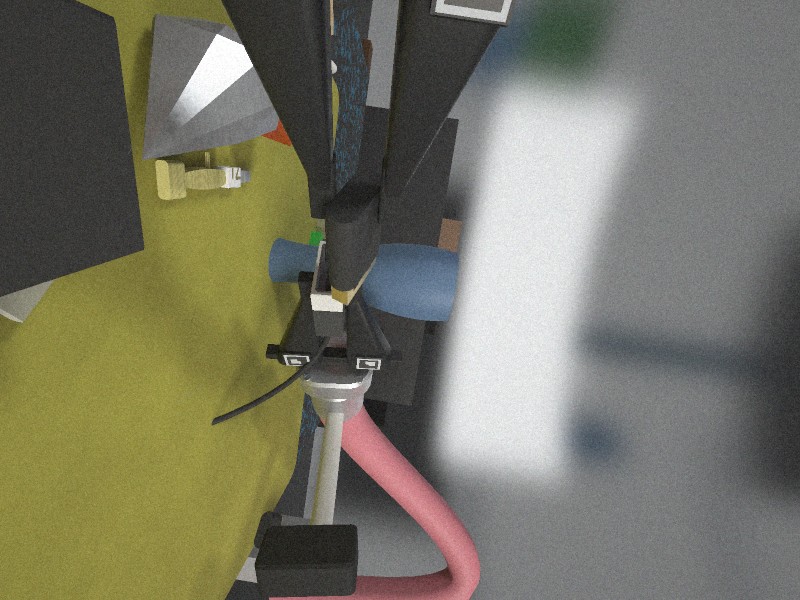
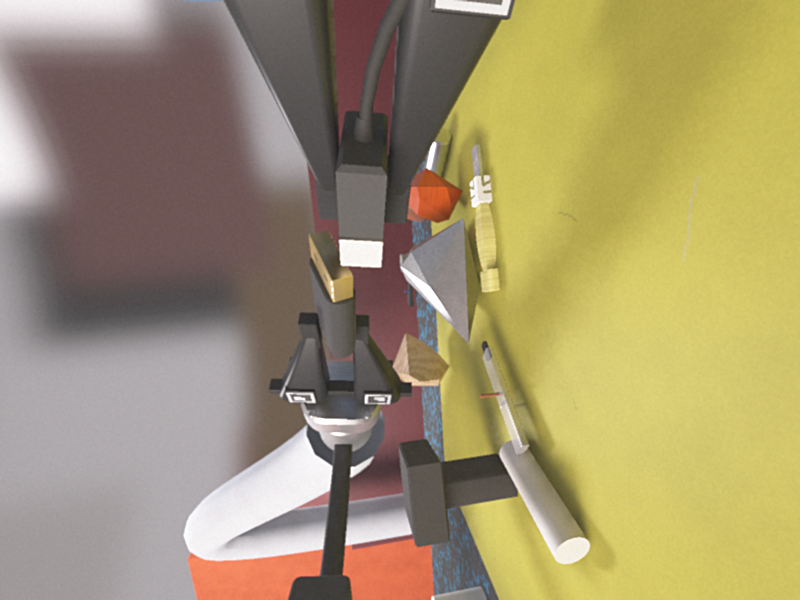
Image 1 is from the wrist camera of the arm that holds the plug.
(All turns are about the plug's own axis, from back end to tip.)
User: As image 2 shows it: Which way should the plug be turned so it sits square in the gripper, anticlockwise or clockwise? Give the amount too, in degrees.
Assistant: 25 degrees clockwise
